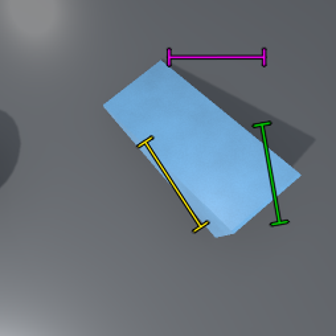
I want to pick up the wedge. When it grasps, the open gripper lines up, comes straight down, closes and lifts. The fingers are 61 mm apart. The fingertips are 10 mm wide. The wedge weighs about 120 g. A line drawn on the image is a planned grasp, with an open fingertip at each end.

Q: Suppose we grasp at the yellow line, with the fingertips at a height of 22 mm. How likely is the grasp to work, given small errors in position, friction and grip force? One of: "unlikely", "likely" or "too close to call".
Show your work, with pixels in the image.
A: Open fingertips: (145, 142) and (200, 226)
Way in: clear.
The fingers overlap it by 10 mm from their tips.
They meet a corner or a slope.
That's too steep for friction to hold.
Answer: unlikely
